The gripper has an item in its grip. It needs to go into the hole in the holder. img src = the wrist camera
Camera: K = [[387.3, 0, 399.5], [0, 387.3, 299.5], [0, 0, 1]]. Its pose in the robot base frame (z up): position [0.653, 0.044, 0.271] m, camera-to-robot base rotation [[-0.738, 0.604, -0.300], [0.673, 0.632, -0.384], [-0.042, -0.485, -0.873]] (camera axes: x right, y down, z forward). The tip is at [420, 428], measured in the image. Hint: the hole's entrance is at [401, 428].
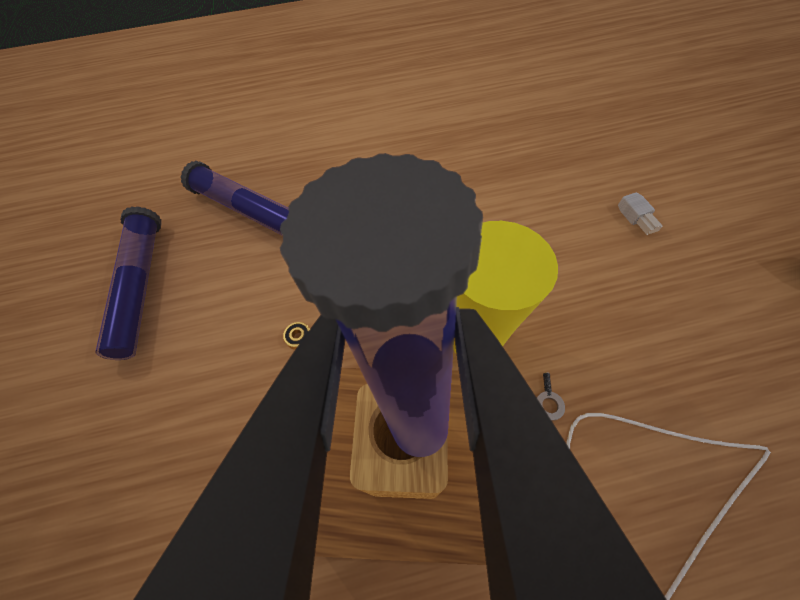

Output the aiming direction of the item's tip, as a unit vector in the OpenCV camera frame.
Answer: [0.09, 0.52, 0.85]

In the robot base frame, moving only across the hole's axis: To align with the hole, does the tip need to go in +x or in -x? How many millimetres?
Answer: +x, 6 mm

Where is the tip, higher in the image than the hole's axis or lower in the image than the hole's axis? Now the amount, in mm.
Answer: 0 mm

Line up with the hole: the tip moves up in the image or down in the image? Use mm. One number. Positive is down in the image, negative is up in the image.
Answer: 0

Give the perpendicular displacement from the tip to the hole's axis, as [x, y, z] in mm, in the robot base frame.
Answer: [6.2, -5.5, 0.0]

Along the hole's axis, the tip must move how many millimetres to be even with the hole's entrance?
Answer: Can't tell exactly from nearly end-on: probably 0 to 8 mm. A side view would settle it.

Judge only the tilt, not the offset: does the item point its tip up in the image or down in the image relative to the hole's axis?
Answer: down

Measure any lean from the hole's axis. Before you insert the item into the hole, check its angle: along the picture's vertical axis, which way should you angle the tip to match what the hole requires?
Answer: Up

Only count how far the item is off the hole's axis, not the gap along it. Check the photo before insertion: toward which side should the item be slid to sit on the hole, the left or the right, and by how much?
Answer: The left, 8 mm

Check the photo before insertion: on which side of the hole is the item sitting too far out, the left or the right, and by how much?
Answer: The right, 8 mm

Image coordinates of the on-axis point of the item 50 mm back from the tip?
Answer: [413, 392]

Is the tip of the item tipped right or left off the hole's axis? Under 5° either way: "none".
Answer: none

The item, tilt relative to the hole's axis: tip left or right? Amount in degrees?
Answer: right, 3°

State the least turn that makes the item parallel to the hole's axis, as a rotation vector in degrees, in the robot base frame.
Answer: [-3, -1, 0]

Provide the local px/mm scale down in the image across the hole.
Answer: 2.4

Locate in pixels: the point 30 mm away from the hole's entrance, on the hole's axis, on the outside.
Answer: [398, 413]

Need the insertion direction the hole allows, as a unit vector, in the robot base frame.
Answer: [0.00, 0.00, -1.00]

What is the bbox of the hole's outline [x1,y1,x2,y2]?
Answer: [373, 400, 429, 459]

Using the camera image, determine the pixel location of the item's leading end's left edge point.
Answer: [395, 428]

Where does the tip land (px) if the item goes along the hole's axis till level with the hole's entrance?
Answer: [420, 428]

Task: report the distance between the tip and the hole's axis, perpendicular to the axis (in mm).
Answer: 8 mm
